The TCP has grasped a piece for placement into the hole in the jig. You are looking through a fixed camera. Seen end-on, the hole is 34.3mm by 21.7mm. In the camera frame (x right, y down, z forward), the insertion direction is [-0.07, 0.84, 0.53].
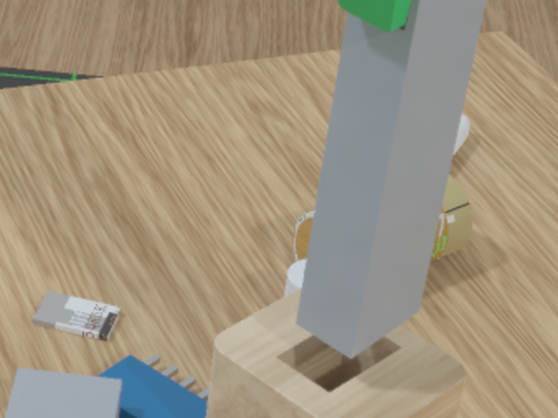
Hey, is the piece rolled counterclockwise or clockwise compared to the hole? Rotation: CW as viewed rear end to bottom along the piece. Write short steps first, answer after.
Across its bottom, its midline runs from [330, 300] to [385, 334]
Matched to the hole, that would run from [331, 300] to [384, 335]
So it's rolled about 2° counterclockwise
So: Counterclockwise
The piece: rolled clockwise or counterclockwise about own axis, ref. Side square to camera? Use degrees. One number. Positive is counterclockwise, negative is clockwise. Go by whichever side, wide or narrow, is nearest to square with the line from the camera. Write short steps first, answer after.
Across its bottom, its midline runs from [330, 300] to [385, 334]
Square to the camera, that would run from [323, 310] to [392, 324]
So it's rolled about 31° clockwise
So: -31
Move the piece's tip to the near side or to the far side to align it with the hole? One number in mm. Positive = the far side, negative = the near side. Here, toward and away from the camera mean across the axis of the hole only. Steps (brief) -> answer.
Bottom at [357, 317], hole at [339, 352]
Gap along the axis ≈ 11.5 mm
Pushed straight in, it lands at [352, 347]
Its miss has a component of 7.1 px to the far side
Scale that way ≈ 1.99 px/mm
Offset = 7.1 / 1.99 = 3.6 mm
So: -3.6
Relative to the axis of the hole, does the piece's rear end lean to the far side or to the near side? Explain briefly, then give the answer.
Bottom at [357, 317]
50 mm back along its center line: [383, 182]
If it were straight, that would be at [381, 179]
The difference has a component of 2.6 px to the near side
At about 1.83 px/mm, that's 2.6 / 1.83 = 1.4 mm
Its rear end leans asin(1.4 / 50) = 2° that way, so its bottom points to the far side
So: Near side
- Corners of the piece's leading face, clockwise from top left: [295, 323], [364, 279], [419, 311], [350, 359]
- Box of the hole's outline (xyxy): [275, 314, 402, 393]
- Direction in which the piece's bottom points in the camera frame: [-0.08, 0.83, 0.56]
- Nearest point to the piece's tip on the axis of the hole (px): [344, 322]
